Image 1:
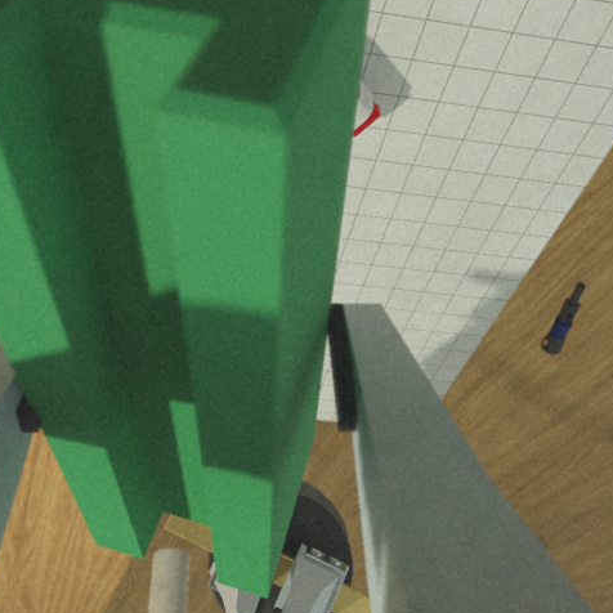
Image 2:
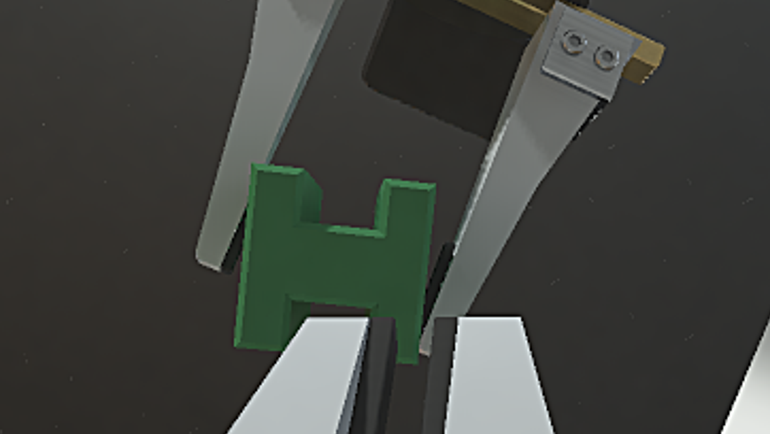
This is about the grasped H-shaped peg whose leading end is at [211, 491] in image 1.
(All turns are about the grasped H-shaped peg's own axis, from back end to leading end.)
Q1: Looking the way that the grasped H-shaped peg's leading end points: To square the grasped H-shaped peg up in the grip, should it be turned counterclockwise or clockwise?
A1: counterclockwise
